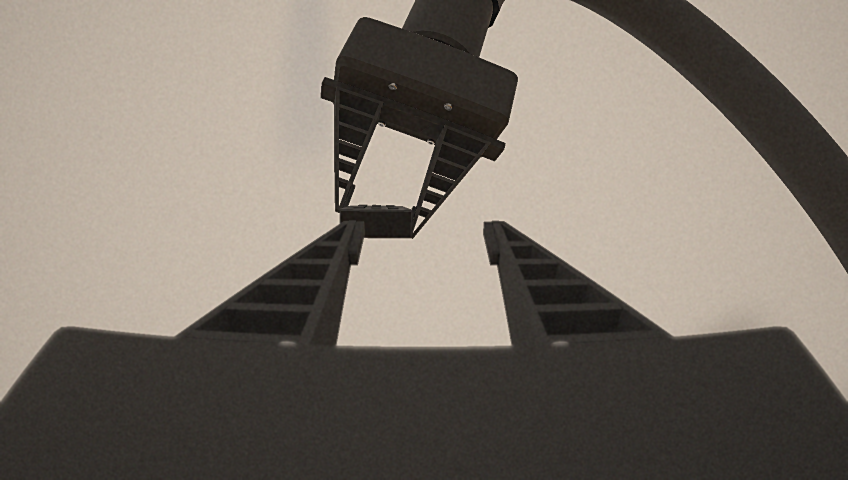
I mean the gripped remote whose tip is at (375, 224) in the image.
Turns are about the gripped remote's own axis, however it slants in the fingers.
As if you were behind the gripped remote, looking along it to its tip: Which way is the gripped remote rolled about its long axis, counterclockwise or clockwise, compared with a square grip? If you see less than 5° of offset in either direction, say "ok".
clockwise
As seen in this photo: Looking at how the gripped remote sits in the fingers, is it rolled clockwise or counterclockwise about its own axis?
counterclockwise
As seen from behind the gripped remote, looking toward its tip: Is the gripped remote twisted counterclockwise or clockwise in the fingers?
clockwise
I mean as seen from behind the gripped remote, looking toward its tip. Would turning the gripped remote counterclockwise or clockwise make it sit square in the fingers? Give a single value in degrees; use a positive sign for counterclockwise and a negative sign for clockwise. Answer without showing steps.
19
